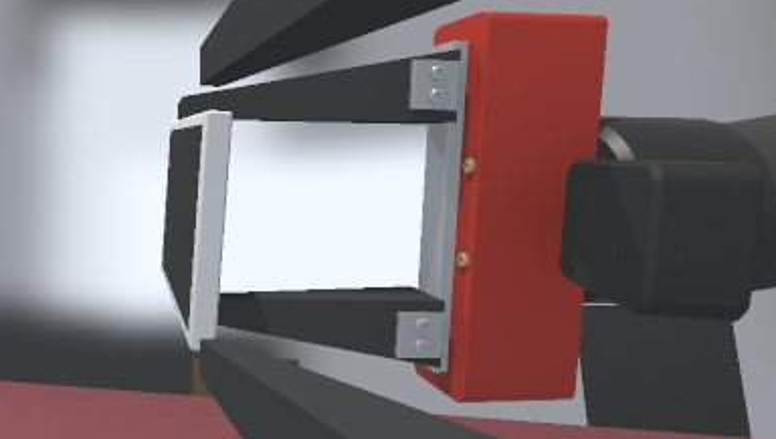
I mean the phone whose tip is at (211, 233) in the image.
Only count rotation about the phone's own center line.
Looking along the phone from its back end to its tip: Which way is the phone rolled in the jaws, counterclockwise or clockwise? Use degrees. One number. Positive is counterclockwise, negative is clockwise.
3

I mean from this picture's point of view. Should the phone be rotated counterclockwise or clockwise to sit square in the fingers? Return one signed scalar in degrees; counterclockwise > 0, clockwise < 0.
3
